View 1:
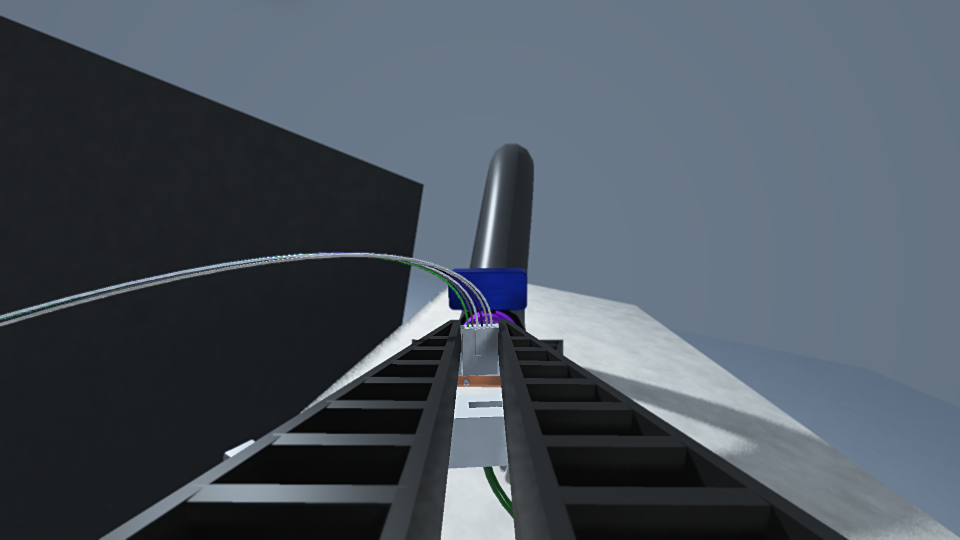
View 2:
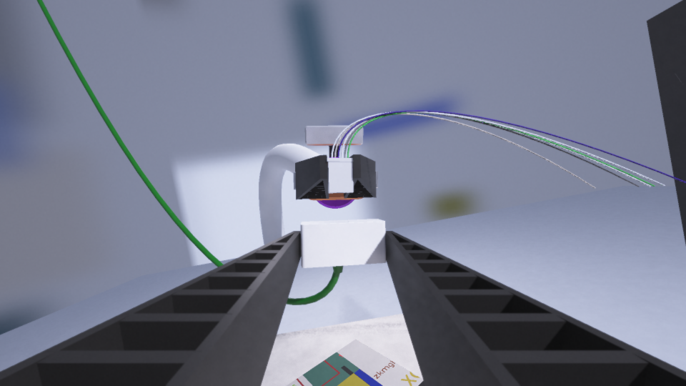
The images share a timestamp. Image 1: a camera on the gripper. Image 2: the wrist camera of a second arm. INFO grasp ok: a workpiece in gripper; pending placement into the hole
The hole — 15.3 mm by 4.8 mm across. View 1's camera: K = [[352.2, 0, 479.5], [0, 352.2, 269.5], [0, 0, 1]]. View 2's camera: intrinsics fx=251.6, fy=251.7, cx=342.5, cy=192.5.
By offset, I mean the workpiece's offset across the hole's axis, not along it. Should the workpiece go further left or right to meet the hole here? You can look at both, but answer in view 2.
left

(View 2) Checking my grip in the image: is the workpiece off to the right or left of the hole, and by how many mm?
Right, 2.8 mm

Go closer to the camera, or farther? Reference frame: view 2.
Closer.

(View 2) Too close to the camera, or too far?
Too far.

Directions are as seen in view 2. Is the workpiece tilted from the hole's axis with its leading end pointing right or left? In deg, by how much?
0°

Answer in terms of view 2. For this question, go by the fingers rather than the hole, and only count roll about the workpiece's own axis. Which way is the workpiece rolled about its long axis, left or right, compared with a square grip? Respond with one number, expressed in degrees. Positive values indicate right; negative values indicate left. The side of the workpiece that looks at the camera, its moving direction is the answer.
+8
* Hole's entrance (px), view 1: [485, 404]
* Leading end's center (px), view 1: [479, 373]
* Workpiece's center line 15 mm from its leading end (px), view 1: [479, 340]
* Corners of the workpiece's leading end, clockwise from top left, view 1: [461, 371], [495, 369], [497, 374], [462, 376]
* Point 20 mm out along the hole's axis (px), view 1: [486, 362]
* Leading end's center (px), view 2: [340, 192]
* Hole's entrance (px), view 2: [336, 221]
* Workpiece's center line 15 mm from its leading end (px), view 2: [340, 168]
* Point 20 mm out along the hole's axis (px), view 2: [336, 188]
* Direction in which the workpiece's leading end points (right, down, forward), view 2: [0.03, 1.00, -0.02]
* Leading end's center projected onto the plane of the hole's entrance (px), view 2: [341, 221]
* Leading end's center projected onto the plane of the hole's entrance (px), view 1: [479, 409]
